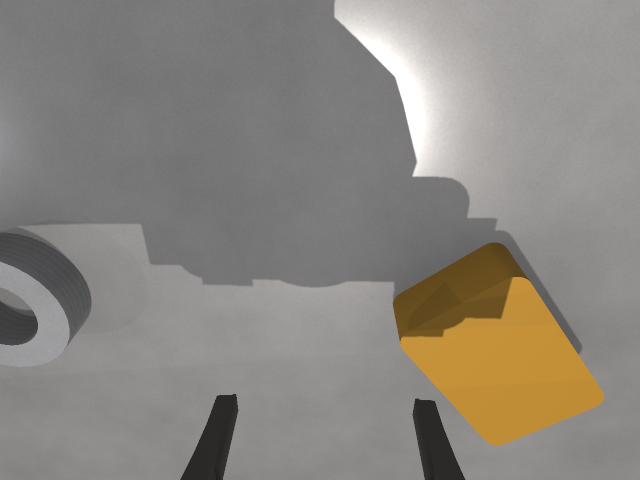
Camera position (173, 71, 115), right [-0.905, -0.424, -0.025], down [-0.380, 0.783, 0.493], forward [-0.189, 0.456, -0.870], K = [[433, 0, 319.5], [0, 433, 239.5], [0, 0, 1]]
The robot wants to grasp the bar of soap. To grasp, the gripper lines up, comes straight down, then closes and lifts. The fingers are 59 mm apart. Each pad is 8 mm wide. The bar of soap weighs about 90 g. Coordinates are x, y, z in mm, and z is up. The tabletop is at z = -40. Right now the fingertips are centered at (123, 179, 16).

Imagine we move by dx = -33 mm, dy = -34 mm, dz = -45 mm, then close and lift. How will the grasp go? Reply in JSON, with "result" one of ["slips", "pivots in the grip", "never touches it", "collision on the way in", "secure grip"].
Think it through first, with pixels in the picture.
Open fingertips: (363, 284) and (510, 287)
Their height above the table: 11 mm
Way in: a finger hits the bar of soap at (524, 317).
Answer: {"result": "collision on the way in"}
